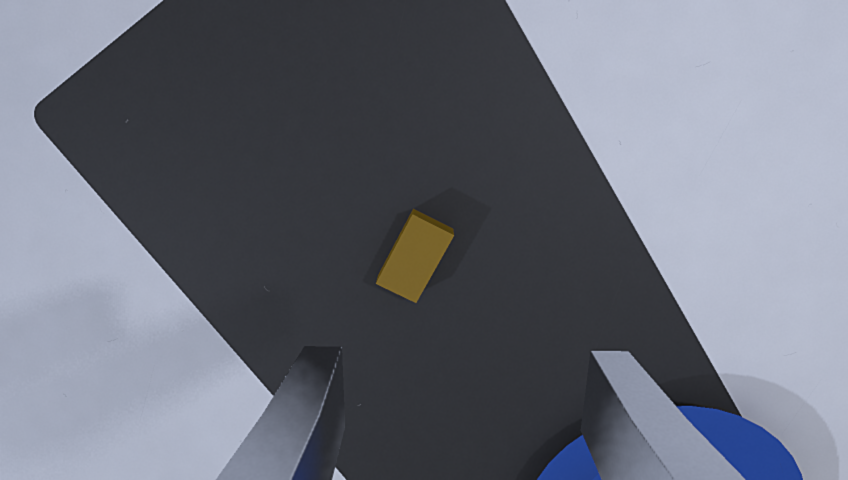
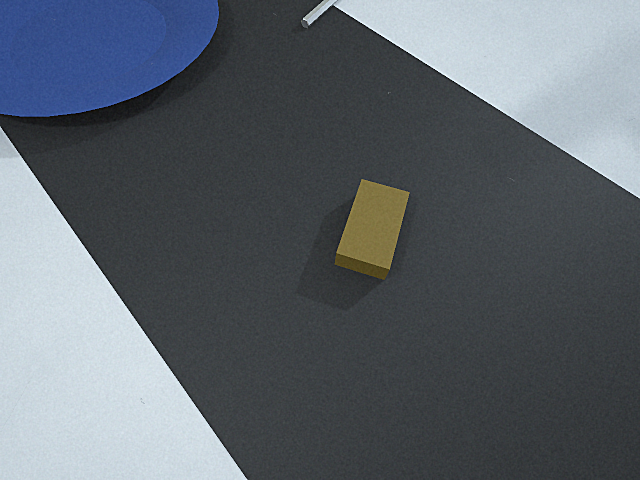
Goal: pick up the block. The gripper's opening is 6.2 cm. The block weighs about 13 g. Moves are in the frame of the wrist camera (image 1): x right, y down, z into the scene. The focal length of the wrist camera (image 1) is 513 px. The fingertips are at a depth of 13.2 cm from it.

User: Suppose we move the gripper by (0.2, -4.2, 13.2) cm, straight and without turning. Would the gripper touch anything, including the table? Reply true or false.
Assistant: false
